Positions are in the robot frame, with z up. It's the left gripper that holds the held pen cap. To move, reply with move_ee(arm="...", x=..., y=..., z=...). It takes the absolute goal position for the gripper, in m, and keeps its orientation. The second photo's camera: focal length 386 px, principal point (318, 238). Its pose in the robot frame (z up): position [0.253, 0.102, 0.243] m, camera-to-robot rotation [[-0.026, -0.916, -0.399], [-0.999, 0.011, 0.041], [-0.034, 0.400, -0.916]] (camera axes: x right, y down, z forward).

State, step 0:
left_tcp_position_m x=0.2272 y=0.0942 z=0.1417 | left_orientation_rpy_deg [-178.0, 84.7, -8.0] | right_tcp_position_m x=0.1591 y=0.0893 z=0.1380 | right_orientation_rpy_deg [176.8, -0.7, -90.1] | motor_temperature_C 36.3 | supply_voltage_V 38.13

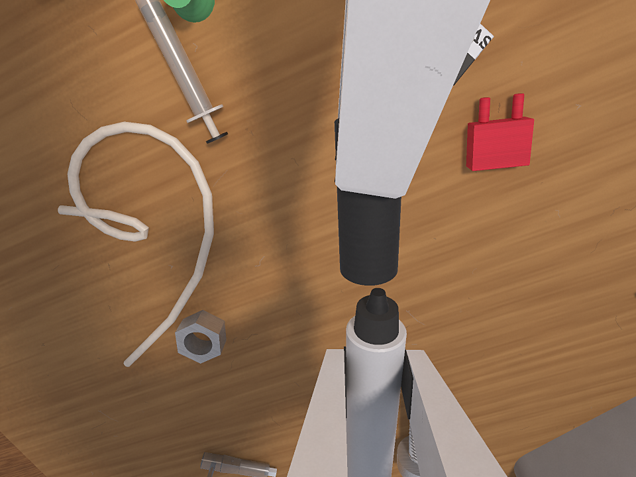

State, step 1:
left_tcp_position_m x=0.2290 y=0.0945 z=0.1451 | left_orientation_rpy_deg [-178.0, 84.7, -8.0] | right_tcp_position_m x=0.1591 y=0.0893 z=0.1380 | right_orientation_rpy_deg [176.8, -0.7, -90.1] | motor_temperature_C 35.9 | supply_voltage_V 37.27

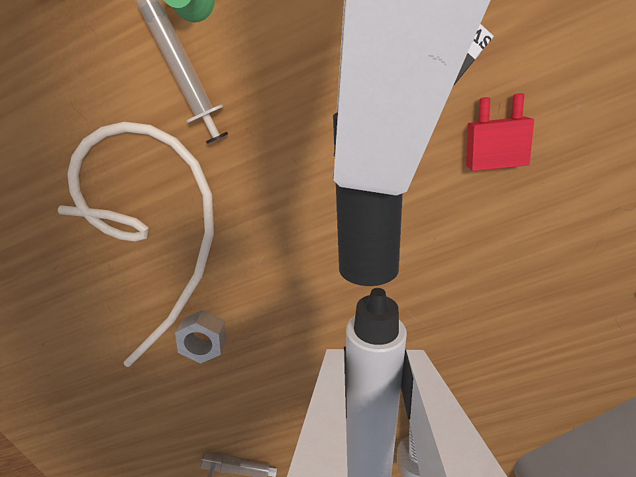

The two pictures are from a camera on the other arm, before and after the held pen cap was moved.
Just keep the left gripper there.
move_ee(arm="left", x=0.2290, y=0.0945, z=0.1451)

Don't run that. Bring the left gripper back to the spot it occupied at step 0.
move_ee(arm="left", x=0.2272, y=0.0942, z=0.1417)

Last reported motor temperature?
35.9 C
